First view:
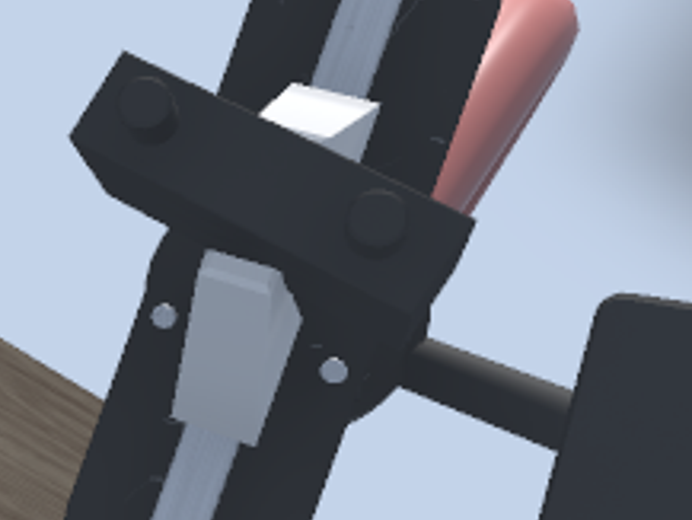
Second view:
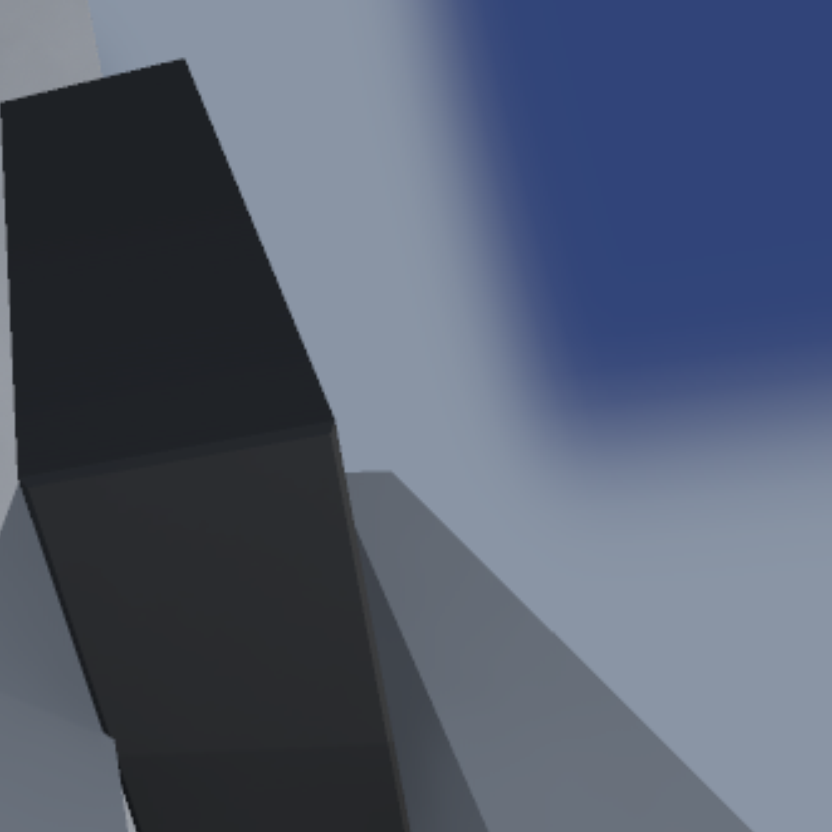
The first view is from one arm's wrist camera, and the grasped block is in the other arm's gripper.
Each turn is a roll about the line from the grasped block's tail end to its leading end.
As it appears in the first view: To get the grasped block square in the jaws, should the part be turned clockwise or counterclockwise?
counterclockwise

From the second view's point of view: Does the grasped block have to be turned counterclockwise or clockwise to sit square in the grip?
clockwise

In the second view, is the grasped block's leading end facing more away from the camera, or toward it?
away

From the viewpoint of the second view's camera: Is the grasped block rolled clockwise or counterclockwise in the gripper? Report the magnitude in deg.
counterclockwise, 12°

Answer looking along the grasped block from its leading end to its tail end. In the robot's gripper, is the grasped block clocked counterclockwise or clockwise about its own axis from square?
clockwise
